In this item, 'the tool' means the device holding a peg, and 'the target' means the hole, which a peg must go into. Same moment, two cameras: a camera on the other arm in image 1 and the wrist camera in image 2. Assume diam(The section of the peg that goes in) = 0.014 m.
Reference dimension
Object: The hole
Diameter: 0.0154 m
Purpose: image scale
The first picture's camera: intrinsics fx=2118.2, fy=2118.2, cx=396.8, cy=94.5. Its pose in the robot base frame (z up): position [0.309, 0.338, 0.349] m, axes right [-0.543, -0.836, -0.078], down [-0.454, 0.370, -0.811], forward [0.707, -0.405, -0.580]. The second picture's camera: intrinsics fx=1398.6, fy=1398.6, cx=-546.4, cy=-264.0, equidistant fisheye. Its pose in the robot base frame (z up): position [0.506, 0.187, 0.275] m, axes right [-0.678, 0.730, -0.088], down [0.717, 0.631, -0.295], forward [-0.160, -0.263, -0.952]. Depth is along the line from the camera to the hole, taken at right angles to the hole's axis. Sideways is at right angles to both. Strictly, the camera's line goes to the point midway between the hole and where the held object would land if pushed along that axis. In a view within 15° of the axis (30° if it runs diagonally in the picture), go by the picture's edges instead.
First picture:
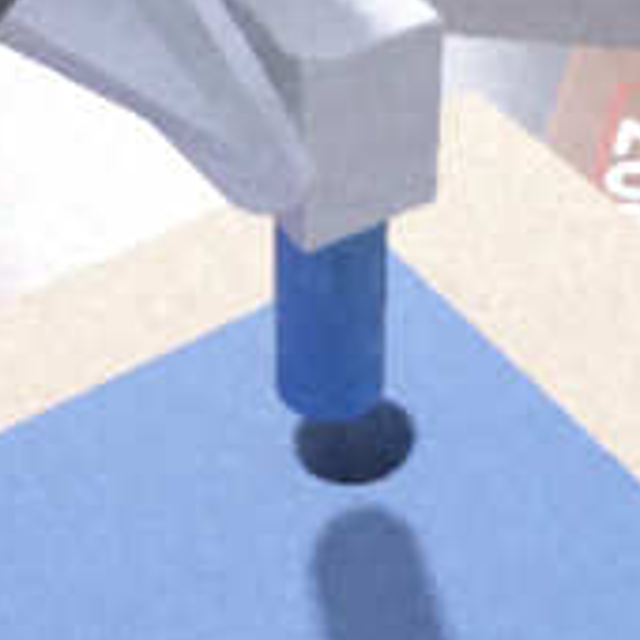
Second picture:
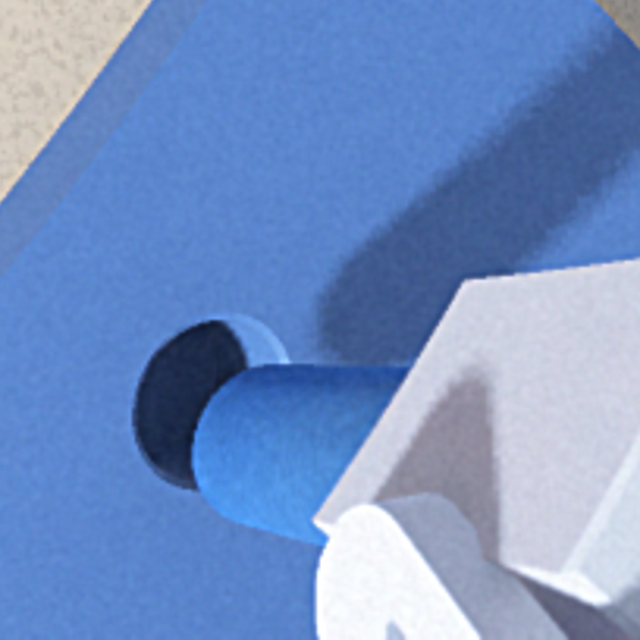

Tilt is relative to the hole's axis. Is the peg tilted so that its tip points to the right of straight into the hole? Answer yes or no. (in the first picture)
no
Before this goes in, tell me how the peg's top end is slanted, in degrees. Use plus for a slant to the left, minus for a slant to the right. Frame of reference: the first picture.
-5.6°
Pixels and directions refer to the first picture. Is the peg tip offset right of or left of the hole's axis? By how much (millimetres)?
2.4 mm left
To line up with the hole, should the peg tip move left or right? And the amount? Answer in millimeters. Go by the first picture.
2.4 mm right
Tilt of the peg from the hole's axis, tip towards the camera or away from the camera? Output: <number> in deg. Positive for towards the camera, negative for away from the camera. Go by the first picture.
-1.4
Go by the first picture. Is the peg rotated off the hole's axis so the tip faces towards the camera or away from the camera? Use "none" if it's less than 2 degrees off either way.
none
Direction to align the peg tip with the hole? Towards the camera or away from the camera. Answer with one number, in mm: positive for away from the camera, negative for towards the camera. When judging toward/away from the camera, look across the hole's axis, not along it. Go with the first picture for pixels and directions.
-0.6
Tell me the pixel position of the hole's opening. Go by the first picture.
[355, 439]
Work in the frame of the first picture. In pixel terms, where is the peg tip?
[330, 391]
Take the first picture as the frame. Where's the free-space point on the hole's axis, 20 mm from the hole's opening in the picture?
[340, 324]
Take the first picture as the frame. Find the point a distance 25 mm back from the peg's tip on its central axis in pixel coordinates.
[330, 242]
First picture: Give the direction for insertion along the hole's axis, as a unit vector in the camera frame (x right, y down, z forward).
[0.08, 0.81, 0.58]
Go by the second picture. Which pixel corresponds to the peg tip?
[257, 442]
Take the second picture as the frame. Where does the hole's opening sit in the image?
[214, 402]
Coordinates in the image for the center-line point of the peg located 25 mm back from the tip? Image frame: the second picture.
[408, 464]
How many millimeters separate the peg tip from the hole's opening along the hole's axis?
8.4 mm
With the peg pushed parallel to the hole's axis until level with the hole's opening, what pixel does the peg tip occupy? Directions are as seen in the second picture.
[217, 427]
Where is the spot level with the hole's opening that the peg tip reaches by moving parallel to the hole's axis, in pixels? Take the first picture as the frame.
[336, 438]
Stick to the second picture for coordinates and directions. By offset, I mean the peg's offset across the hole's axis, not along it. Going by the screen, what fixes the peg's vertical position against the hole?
Bring it higher
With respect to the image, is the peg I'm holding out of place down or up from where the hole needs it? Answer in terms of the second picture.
down
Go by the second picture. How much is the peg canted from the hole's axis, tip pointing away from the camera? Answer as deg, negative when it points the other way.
3.1
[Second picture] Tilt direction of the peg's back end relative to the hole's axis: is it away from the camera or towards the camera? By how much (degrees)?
3.1 degrees towards
